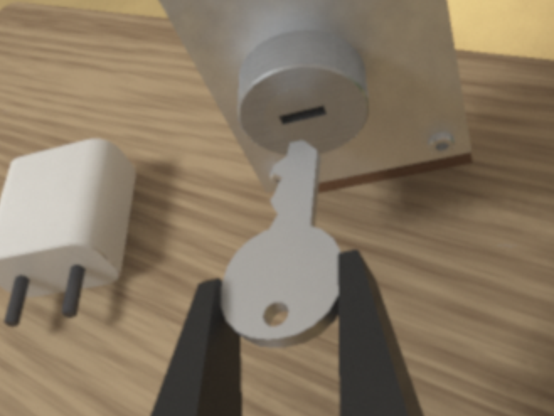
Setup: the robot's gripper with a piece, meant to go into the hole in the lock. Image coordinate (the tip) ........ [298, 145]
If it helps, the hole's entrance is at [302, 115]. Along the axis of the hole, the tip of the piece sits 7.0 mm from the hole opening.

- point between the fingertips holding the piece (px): [285, 276]
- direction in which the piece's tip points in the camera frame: [0.15, -0.81, 0.57]
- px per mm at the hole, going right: 5.6
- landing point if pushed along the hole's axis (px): [297, 115]
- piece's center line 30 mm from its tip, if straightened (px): [301, 296]
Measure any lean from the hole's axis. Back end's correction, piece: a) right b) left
a
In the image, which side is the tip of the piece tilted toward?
Right
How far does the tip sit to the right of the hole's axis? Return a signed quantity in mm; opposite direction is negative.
-0.9
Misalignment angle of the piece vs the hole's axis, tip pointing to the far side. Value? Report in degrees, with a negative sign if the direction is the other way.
0
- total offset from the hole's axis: 0.9 mm
